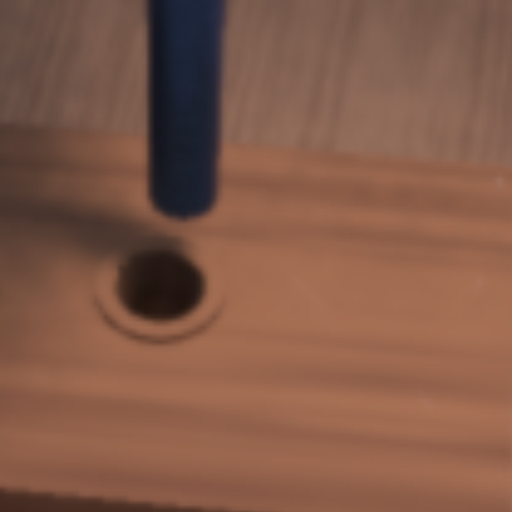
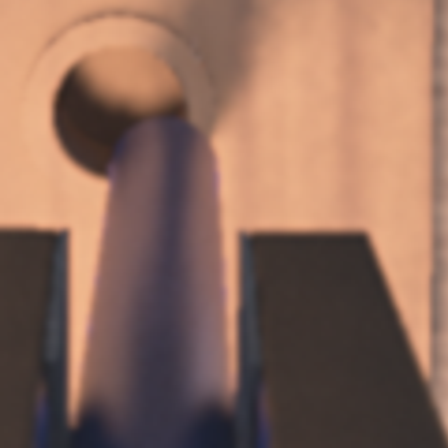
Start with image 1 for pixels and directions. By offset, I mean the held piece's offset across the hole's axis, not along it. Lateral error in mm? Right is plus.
3.0 mm
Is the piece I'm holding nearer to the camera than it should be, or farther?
It's farther than it should be.
